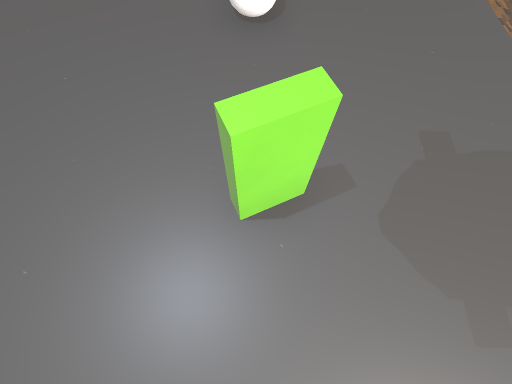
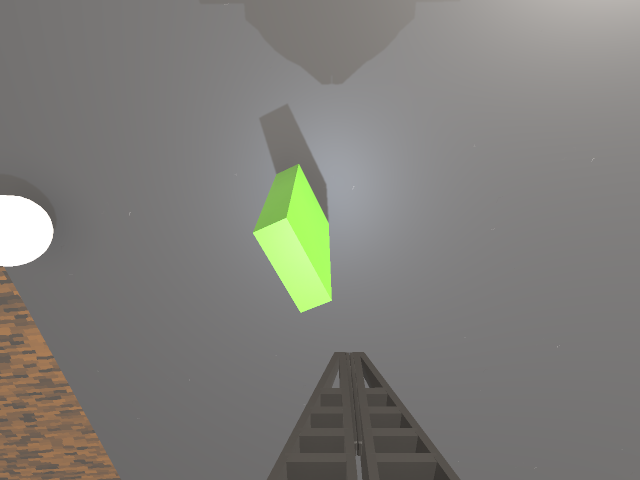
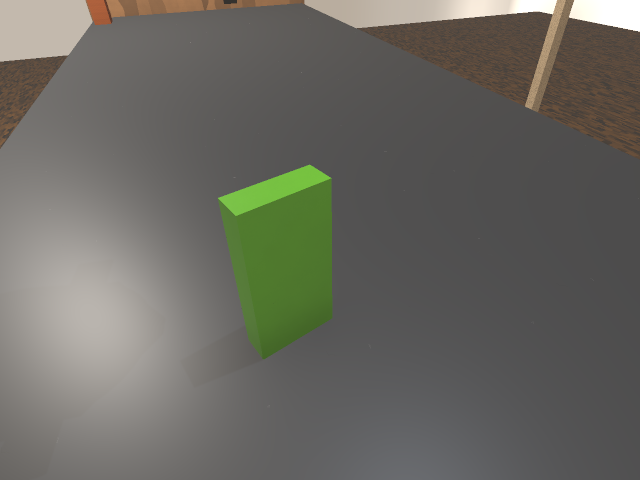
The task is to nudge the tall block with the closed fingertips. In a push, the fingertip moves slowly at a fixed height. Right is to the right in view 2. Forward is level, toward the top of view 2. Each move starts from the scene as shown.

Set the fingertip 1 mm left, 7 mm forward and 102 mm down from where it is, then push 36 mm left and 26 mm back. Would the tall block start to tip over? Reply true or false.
true

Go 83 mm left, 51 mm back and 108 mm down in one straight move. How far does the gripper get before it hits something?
All the way
